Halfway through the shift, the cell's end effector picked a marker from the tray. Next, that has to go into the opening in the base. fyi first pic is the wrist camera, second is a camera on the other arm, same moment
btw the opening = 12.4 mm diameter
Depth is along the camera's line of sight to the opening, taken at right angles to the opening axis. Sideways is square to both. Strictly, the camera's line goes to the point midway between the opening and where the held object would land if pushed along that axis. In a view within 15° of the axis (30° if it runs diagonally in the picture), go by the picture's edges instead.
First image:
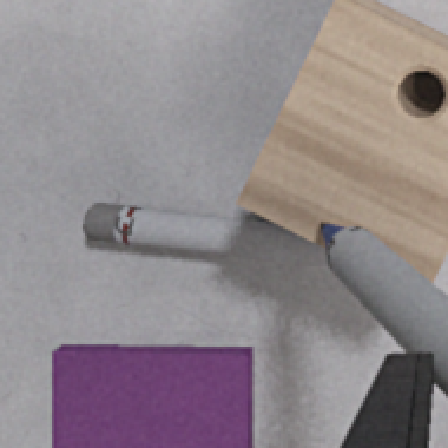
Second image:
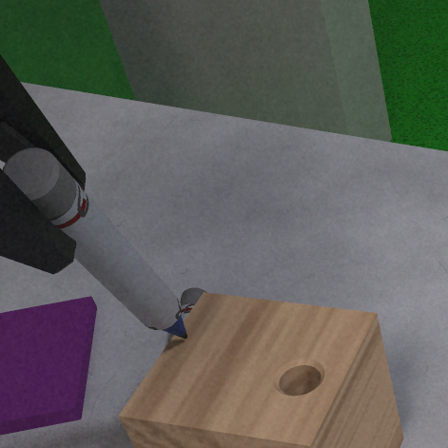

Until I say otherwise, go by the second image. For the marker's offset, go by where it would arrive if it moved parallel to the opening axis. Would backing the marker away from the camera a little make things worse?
Yes
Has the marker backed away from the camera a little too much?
Yes
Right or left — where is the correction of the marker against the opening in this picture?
Right
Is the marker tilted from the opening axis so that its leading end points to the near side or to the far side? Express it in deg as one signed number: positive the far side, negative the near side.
28
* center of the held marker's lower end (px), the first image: (322, 224)
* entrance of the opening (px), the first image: (420, 94)
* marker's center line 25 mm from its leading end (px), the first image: (352, 252)
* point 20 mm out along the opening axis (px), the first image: (411, 102)
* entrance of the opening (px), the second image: (299, 376)
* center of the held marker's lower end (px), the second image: (185, 337)
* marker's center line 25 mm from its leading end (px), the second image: (159, 309)
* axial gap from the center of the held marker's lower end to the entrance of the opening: 2 mm
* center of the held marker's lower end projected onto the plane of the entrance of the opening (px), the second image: (187, 342)
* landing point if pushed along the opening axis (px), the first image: (324, 222)
